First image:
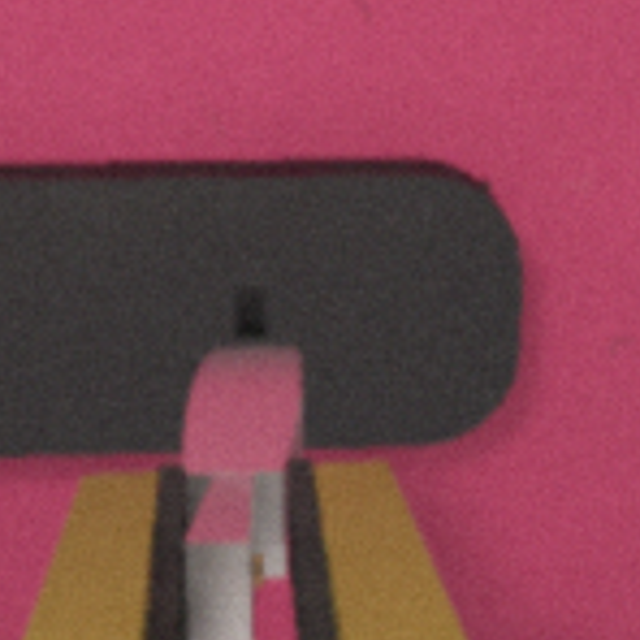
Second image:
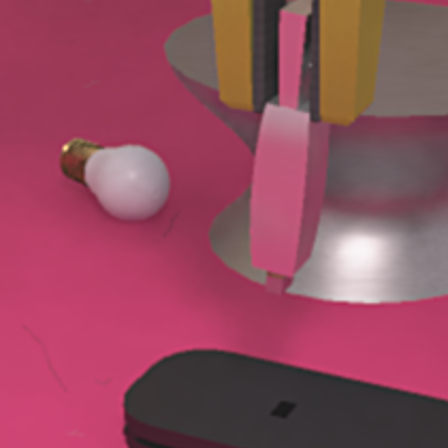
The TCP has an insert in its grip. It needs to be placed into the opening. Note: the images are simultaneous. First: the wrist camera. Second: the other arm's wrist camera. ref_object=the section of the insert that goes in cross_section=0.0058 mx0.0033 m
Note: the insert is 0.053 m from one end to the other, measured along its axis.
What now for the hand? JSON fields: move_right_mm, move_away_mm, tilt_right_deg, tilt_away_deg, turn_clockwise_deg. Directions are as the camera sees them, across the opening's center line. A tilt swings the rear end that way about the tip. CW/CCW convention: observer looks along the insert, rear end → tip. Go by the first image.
{"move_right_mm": -0.4, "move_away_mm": 2.4, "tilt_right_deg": 5, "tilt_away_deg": 1, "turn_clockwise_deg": 1}
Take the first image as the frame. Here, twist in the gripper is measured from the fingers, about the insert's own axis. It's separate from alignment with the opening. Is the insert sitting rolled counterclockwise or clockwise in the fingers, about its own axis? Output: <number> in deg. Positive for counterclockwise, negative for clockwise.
0
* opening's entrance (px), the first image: [251, 311]
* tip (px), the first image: [260, 373]
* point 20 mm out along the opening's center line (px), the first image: [255, 370]
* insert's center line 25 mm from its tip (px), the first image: [244, 471]
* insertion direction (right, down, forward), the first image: [-0.08, -0.22, 0.97]
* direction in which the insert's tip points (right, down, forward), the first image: [0.00, -0.22, 0.98]
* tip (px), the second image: [279, 287]
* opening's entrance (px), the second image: [283, 409]
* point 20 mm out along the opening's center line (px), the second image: [285, 318]
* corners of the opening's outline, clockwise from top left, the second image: [281, 400], [297, 404], [285, 418], [269, 414]
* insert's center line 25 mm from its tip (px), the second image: [291, 161]
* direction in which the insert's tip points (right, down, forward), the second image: [-0.11, 0.84, 0.53]
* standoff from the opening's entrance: 28 mm
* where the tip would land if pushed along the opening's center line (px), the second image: [277, 415]
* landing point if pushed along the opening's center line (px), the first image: [253, 291]
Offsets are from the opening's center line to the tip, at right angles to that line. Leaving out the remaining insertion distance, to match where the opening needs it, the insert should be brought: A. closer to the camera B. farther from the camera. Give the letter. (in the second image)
B
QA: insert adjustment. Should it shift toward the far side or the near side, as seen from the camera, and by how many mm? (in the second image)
Far side, 2 mm
